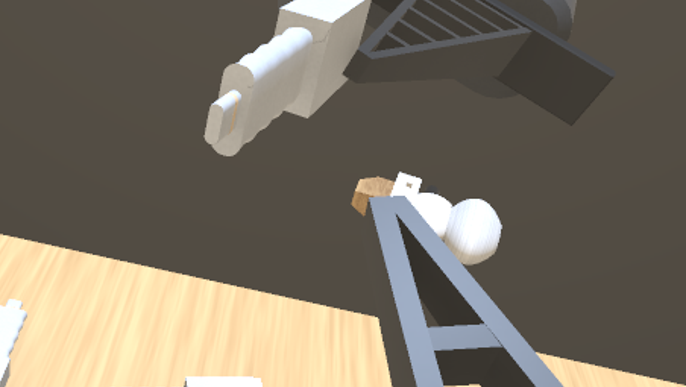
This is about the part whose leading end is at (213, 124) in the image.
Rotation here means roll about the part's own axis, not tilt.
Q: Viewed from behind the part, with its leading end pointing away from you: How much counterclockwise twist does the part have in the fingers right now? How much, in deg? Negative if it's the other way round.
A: -17
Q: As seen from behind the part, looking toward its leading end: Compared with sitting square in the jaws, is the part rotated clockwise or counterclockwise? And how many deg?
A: 17° clockwise
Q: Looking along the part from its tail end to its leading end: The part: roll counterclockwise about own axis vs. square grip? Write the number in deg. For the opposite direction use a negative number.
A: -17
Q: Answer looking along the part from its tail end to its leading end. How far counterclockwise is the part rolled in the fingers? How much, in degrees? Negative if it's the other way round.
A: -17
